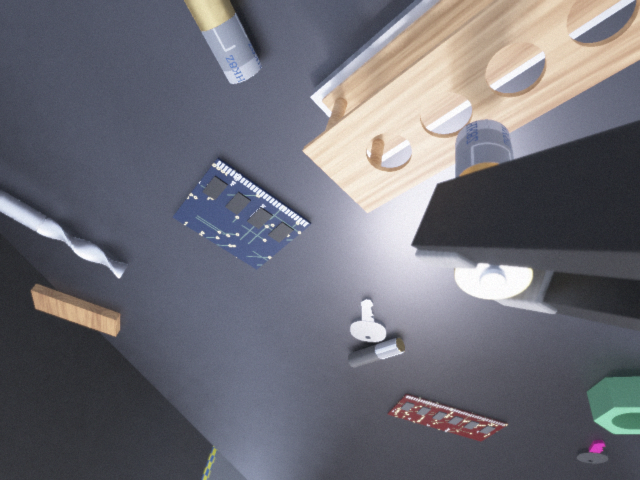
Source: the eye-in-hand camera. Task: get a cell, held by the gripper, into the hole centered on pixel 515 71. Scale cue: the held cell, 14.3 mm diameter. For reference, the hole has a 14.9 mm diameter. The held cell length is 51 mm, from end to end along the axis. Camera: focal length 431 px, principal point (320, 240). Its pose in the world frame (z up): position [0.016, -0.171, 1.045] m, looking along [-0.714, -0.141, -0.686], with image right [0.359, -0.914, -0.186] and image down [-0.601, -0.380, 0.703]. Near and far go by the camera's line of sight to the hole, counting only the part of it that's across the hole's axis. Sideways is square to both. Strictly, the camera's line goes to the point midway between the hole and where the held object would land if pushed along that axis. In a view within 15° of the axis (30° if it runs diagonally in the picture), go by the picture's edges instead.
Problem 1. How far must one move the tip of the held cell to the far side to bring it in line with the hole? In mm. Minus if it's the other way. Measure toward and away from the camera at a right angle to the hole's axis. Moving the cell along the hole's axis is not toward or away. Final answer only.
-11.9
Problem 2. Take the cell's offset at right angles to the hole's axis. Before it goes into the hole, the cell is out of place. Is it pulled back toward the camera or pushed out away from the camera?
Pushed out
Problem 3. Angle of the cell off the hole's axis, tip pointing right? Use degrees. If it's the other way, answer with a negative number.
1
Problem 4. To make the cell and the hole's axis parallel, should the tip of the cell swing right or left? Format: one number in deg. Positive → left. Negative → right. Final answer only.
1
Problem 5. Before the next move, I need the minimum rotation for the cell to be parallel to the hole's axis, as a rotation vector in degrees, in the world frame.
[2, 0, 0]
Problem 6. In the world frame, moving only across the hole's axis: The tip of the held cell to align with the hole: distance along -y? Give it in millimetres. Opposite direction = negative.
-0.9
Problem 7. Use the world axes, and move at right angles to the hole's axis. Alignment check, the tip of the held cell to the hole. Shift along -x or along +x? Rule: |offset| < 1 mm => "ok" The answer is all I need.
+x
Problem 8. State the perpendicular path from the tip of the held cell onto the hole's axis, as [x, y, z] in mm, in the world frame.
[16.4, 0.9, 0.0]
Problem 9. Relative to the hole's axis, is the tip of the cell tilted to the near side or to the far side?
far side
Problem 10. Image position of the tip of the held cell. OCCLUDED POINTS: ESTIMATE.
(482, 142)
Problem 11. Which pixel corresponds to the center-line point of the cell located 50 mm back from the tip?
(492, 276)
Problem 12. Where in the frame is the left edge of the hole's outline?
(485, 80)
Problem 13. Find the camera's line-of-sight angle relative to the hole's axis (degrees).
26 degrees
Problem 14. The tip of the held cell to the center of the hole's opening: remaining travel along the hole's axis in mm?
10.9 mm
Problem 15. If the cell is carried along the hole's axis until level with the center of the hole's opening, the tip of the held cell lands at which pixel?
(479, 121)
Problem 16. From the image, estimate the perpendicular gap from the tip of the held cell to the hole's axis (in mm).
16.5 mm
